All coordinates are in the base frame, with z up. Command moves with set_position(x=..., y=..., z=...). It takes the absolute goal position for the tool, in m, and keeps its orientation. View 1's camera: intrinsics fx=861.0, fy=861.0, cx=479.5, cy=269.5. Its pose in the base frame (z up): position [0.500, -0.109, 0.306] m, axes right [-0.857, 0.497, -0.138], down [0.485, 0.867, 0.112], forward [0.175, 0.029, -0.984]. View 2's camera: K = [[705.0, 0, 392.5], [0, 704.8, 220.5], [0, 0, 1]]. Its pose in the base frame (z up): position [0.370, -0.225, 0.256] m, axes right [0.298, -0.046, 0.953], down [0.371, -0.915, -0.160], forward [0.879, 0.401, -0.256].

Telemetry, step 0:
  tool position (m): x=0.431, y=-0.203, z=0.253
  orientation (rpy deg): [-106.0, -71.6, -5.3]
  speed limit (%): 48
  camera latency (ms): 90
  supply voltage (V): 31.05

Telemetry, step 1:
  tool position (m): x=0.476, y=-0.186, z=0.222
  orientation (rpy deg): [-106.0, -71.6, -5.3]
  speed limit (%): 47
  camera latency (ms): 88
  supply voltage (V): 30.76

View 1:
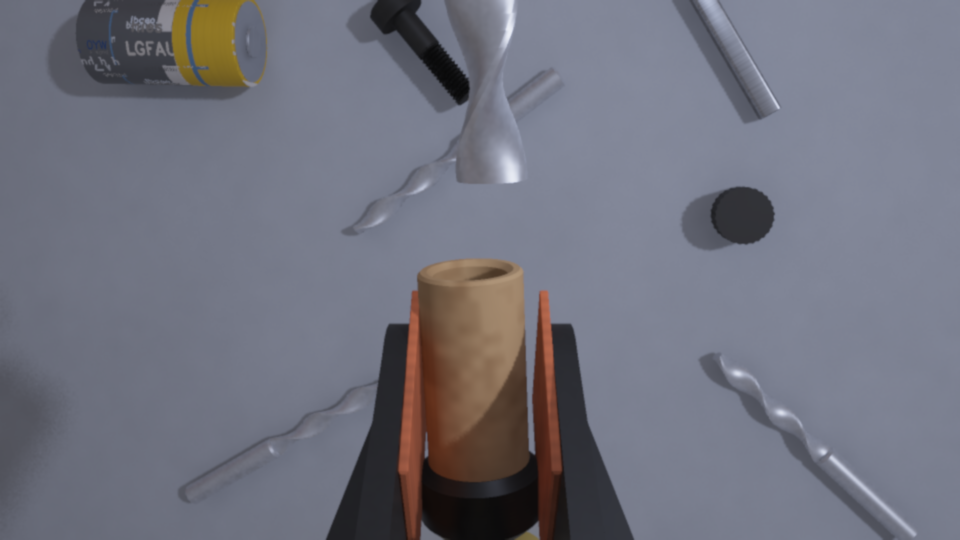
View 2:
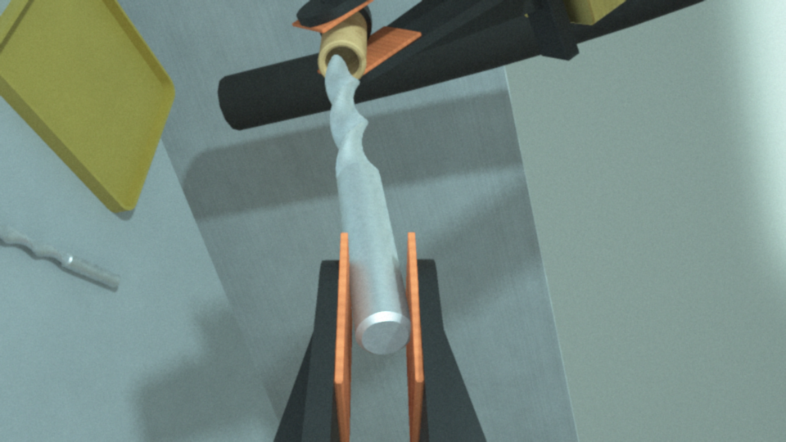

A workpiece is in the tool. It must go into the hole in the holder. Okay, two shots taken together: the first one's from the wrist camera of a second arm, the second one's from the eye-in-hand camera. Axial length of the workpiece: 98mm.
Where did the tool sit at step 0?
x=0.431, y=-0.203, z=0.253
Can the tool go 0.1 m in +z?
set_position(x=0.476, y=-0.186, z=0.322)
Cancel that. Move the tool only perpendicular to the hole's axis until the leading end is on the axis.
set_position(x=0.479, y=-0.188, z=0.221)
